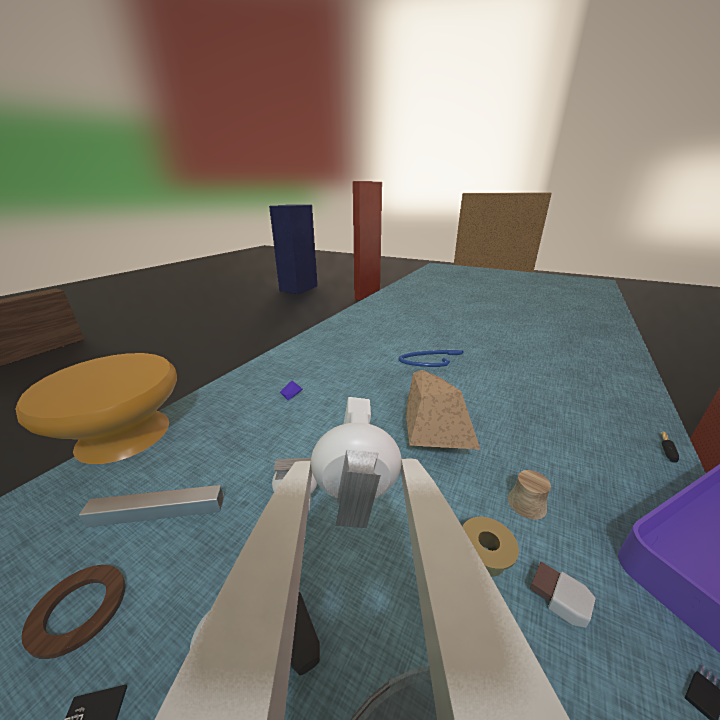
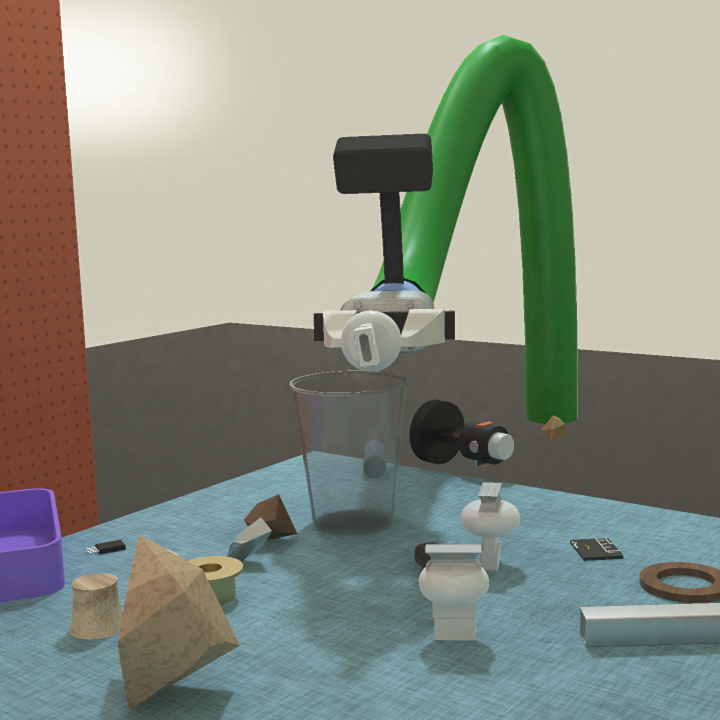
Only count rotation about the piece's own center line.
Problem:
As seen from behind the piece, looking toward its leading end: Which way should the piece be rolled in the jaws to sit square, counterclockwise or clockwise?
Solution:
Counterclockwise

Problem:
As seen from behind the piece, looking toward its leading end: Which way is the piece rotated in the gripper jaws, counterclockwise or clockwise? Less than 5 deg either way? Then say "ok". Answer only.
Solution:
Clockwise

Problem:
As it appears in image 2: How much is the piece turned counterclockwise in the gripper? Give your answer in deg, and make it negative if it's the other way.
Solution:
9
